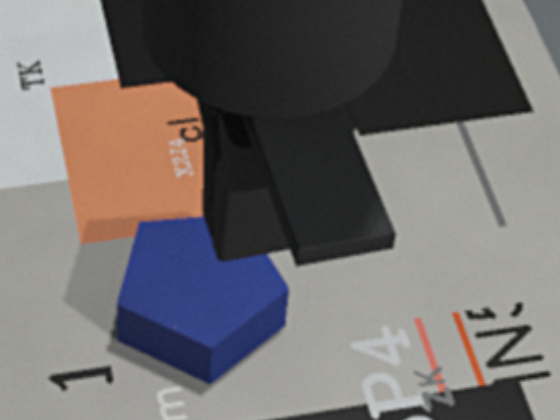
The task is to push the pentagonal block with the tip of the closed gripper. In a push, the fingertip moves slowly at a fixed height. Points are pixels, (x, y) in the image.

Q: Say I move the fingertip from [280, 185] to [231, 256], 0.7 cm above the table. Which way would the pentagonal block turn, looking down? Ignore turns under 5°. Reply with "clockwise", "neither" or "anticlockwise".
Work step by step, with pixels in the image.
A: In the image, it goes mostly down.
The center of mass is at [199, 292]. Projected to the push's height, it's at [198, 300].
The push's line passes through the center of mass.
Pushing down, through the center of mass, slides it with almost no turn.
Answer: neither
